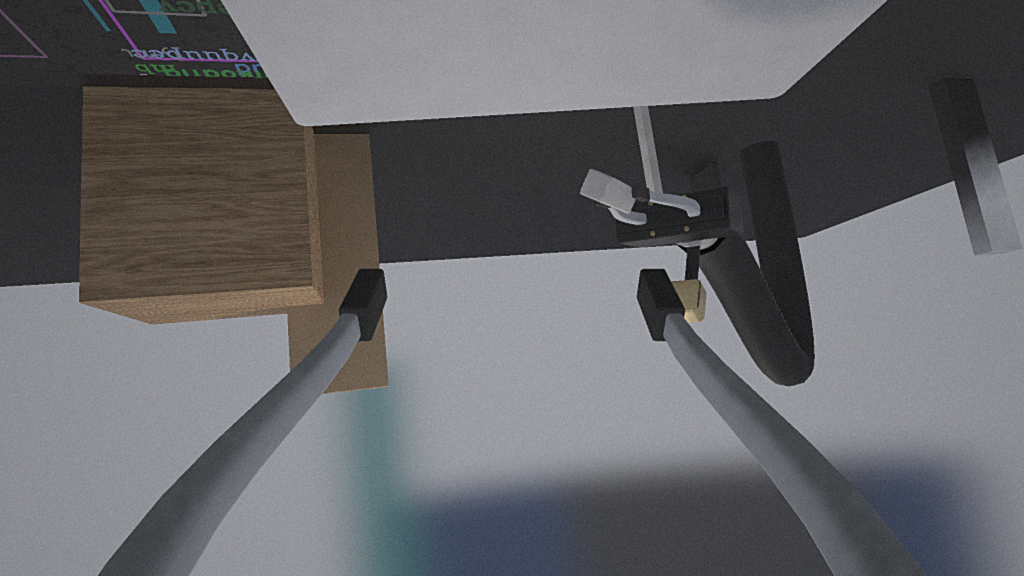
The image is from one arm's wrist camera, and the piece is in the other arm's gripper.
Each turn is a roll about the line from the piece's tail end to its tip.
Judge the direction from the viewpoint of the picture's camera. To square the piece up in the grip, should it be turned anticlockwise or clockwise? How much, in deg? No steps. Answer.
30 deg anticlockwise
